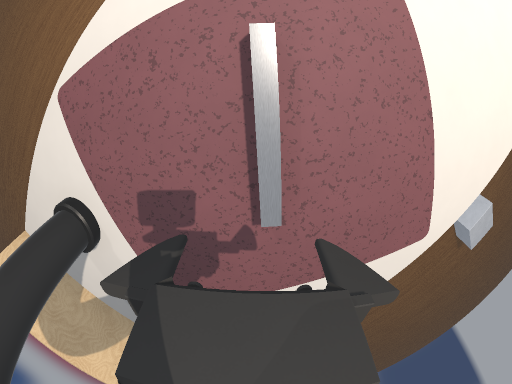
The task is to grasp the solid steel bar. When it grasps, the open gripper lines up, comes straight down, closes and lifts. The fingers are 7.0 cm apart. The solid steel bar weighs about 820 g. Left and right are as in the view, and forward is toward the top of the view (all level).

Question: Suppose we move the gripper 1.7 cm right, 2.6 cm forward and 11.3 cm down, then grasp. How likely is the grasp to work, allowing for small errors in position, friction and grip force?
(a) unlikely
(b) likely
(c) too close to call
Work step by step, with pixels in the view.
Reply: Open fingertips: (233, 144) and (306, 147)
Their height above the table: 0.8 cm
Way in: clear.
The fingers overlap it by 1.7 cm from their tips.
Width at the pads: 2.1 cm
Once gripped, the pads press on it about 5° from head-on.
Weight: about 820 g
Center of mass: (267, 129), 1.6 cm horizontally from the middle of where it's gripped
The pads can hold that.
Answer: b

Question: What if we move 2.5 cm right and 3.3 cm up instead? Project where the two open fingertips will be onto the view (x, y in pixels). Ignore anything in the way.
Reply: (226, 286) and (379, 280)

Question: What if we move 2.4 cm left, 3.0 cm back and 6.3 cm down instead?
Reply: (185, 221) and (265, 225)

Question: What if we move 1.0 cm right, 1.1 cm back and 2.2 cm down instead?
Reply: (212, 232) and (319, 234)

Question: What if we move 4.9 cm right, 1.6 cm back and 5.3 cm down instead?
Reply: (270, 214) and (353, 215)

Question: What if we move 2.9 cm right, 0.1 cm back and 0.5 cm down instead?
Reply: (240, 235) and (358, 235)

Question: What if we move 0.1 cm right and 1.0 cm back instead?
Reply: (192, 251) and (314, 255)

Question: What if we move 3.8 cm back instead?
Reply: (197, 283) and (305, 286)
